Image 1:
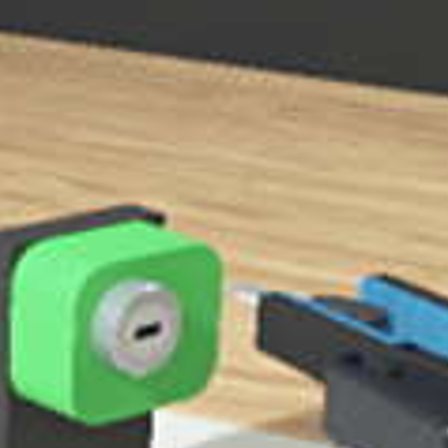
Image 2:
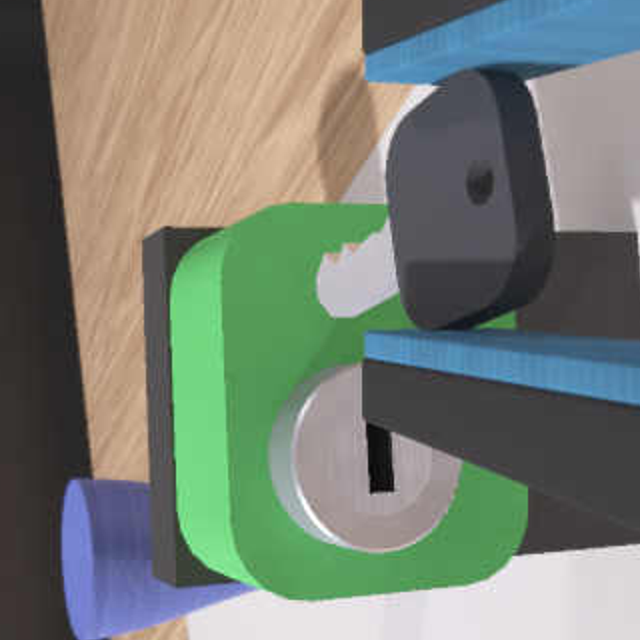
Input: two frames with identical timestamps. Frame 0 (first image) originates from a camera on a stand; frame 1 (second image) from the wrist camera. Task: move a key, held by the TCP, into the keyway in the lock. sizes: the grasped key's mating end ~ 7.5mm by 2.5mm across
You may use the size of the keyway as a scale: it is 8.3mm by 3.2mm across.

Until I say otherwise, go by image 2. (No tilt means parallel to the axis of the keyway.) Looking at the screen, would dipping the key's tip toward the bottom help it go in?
No
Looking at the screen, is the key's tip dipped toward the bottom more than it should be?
Yes
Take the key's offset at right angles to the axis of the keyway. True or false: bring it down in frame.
True
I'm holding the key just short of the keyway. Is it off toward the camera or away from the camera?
It's off toward the camera.
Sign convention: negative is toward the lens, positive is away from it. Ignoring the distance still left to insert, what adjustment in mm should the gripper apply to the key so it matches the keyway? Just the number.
8.8
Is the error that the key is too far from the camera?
No
